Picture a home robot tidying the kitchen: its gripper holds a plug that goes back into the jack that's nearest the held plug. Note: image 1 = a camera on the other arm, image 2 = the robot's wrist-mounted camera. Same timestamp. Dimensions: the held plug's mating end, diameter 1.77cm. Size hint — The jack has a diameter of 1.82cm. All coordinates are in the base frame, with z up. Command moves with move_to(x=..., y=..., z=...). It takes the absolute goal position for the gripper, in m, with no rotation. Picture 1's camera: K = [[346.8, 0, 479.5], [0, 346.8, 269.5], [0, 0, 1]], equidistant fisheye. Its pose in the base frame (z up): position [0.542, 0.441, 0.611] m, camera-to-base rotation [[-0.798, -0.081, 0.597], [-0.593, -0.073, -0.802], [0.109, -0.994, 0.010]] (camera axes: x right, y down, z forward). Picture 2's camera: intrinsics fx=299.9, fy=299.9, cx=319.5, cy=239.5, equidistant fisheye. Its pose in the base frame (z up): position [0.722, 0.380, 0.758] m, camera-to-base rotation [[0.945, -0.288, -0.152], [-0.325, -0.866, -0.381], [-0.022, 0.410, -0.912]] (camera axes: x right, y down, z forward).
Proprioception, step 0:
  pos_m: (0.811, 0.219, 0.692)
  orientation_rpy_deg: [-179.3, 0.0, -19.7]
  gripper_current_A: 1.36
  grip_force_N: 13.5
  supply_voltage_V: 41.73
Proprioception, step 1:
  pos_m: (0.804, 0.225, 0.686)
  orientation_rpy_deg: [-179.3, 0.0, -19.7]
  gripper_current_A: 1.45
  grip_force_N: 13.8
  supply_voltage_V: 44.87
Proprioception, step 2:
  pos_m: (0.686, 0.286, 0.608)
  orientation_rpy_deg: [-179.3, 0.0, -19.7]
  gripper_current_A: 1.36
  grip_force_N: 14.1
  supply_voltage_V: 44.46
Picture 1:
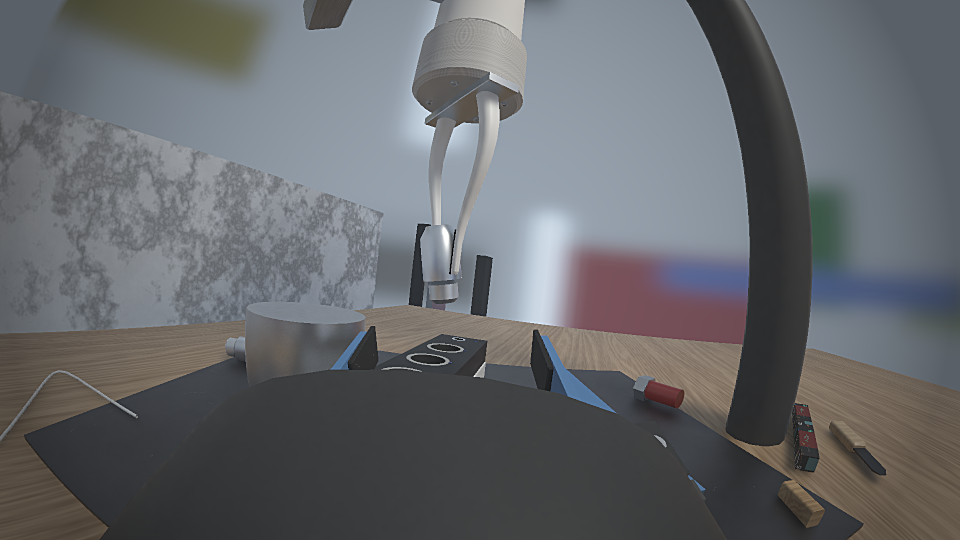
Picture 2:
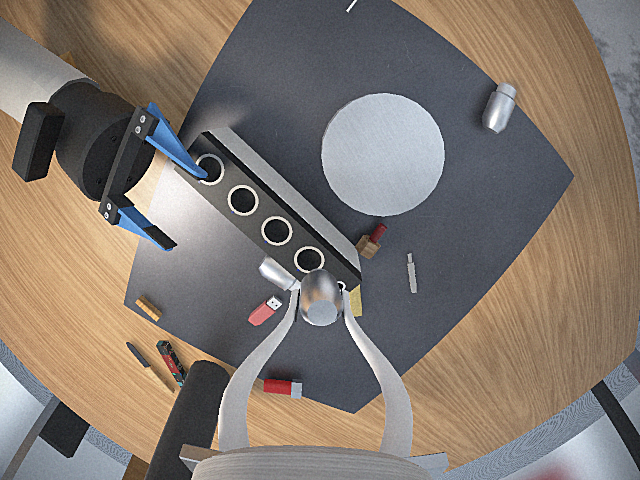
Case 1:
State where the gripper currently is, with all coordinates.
(0.686, 0.286, 0.608)
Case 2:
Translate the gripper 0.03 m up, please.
move_to(x=0.686, y=0.286, z=0.638)
